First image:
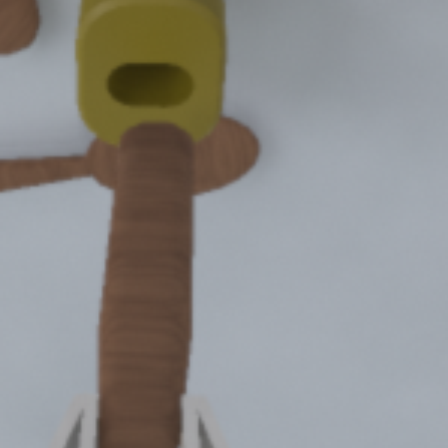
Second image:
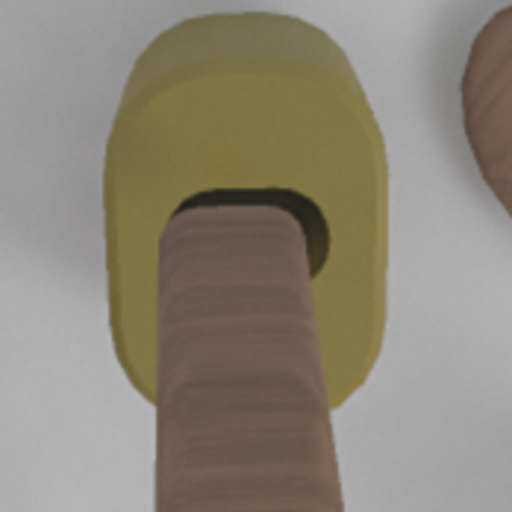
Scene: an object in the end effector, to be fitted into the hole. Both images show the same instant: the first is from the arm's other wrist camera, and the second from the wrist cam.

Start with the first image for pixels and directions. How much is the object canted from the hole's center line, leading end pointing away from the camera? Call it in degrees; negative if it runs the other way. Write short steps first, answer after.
Leading end at [157, 132]
50 mm back along its center line: [146, 317]
If it were straight, that would be at [151, 356]
The difference has a component of 35.1 px closer to the camera
At about 4.28 px/mm, that's 35.1 / 4.28 = 8.2 mm
Its back end leans asin(8.2 / 50) = 9° that way, so its leading end points farther from the camera
=> +9

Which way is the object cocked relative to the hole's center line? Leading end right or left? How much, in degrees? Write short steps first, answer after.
Leading end at [157, 132]
50 mm back along its center line: [146, 317]
If it were straight, that would be at [151, 356]
The difference has a component of 6.9 px left
At about 6.97 px/mm, that's 6.9 / 6.97 = 1.0 mm
Its back end leans asin(1.0 / 50) = 1° that way, so its leading end points right
=> 1° right

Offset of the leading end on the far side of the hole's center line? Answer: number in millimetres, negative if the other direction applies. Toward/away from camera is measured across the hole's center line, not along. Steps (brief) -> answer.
The first image: leading end at [157, 132], hole at [150, 85]
The second image: leading end at [230, 229], hole at [246, 242]
Let g be the gap along the axis, d the offset away from the first image's camera, and s the offset to the right in the first image
s ≈ 1.5 mm
In the first image it looks 8.3 mm out along the axis: 0.62 g + 0.78 d = 8.3
In the second image it looks -1.2 mm out along the axis: 0.22 g - 0.97 d - 0.03 s = -1.2
Solving: g = 9.2 mm, d = 3.3 mm
=> +3.3
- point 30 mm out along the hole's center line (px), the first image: [146, 200]
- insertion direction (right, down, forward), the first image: [0.02, -0.68, 0.73]
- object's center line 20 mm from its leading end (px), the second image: [236, 322]
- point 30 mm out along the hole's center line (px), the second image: [250, 325]
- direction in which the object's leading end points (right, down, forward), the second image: [-0.01, -0.57, 0.82]
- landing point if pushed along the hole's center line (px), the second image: [230, 208]
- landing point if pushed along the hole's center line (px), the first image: [158, 99]

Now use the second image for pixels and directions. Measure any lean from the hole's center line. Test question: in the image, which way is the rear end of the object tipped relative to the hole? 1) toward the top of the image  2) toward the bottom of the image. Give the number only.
2

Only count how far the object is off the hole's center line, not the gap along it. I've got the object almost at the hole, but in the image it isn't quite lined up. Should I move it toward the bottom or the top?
bottom

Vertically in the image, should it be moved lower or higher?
Lower
